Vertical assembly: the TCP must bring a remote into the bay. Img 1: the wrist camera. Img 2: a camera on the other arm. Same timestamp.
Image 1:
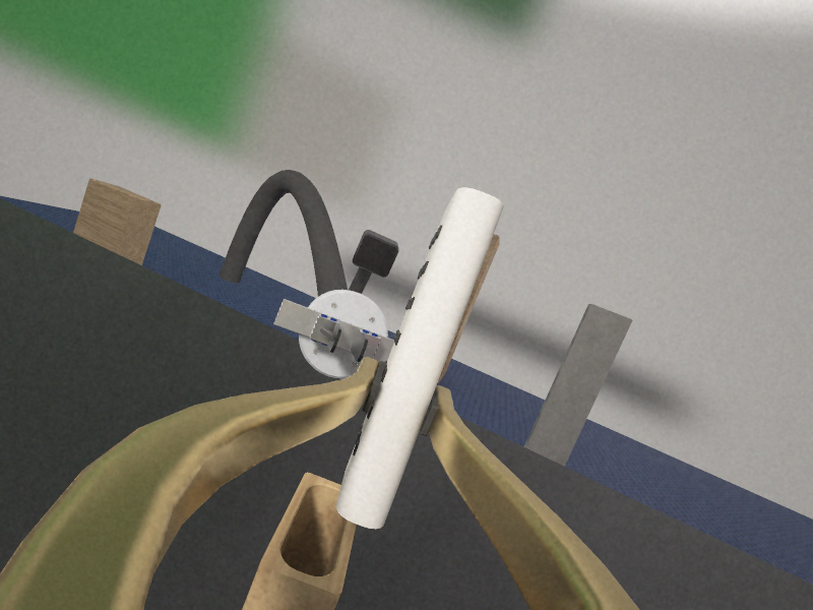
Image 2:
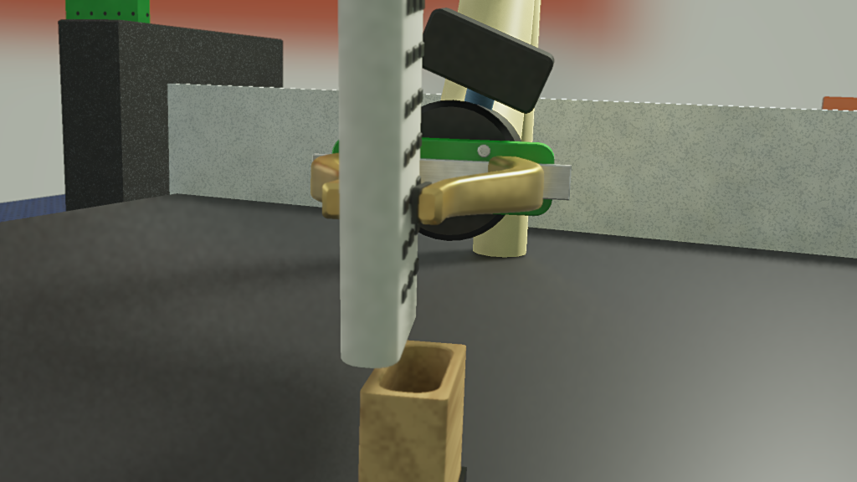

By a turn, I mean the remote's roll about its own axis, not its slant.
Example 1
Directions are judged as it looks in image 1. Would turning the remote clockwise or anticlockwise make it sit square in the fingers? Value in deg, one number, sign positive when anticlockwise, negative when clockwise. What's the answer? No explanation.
-1

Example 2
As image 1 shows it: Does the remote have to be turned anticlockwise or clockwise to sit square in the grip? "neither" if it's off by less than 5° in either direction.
neither
